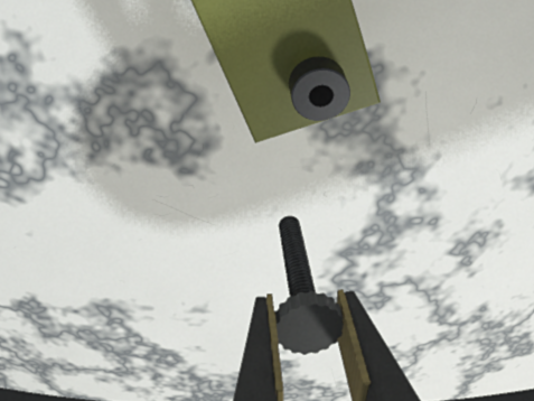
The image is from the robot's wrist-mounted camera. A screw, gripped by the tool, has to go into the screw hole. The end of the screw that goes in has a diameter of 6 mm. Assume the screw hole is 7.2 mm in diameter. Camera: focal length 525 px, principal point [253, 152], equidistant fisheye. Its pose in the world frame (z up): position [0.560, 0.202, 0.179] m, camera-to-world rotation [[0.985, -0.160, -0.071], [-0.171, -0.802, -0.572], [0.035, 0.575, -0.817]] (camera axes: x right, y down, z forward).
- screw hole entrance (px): [321, 96]
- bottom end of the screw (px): [289, 224]
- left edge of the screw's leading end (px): [278, 226]
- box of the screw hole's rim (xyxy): [308, 84, 333, 107]
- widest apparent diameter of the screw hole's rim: 26 px
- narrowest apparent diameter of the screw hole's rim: 22 px
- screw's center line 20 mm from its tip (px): [297, 269]
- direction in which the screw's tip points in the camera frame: [-0.04, -0.41, 0.91]
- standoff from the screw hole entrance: 25 mm
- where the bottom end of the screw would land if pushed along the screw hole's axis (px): [281, 168]
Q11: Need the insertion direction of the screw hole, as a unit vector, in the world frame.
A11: [0.00, 0.00, -1.00]
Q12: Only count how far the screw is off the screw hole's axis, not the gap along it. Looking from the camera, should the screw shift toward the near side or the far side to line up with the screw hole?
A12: Near side
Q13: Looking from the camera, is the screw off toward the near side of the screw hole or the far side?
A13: Far side
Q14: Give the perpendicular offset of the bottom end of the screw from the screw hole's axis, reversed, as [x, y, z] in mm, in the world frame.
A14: [14.3, 22.8, 0.0]
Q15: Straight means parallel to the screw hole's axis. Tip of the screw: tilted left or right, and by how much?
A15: Left by 2.9°
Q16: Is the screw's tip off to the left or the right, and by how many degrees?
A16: The left, 2.9°
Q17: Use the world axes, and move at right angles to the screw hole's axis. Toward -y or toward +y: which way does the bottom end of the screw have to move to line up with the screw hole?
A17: +y
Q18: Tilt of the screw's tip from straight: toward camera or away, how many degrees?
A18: Away, 10.5°
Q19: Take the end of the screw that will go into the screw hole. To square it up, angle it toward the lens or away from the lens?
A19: Toward the lens
